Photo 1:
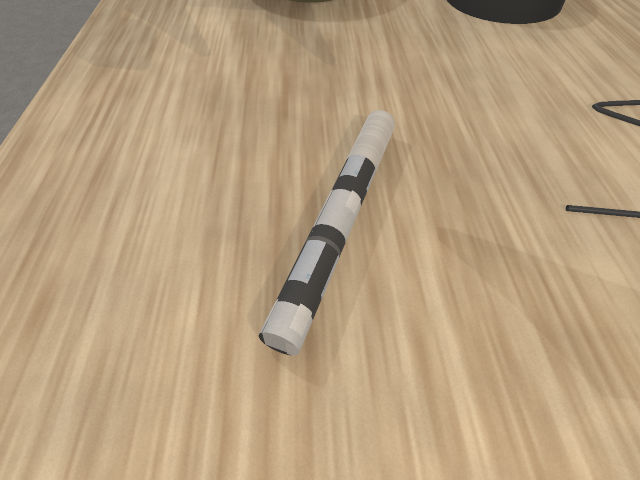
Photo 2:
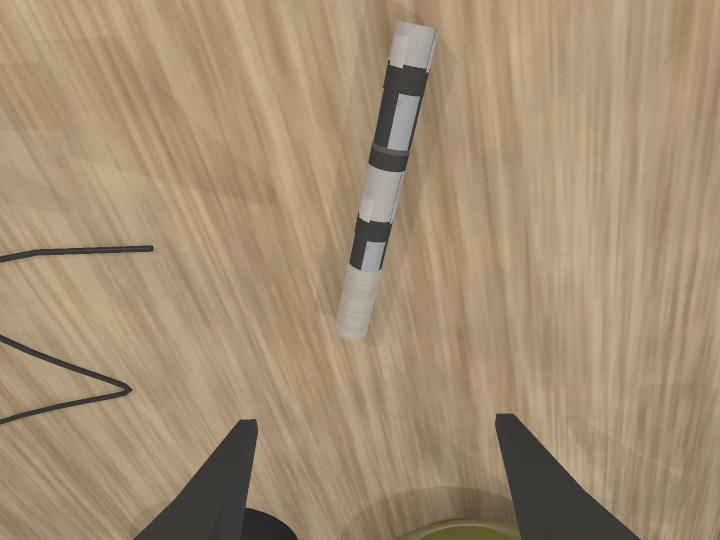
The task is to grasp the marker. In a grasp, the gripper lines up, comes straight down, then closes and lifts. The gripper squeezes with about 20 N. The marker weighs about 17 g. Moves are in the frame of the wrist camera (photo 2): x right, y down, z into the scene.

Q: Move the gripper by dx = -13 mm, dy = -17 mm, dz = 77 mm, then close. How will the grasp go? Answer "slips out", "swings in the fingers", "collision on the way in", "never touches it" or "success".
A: slips out

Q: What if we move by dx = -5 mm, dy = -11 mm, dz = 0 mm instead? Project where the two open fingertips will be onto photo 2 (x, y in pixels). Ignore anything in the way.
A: (243, 392) and (482, 386)

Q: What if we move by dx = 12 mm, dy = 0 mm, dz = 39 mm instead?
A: (306, 393) and (497, 388)
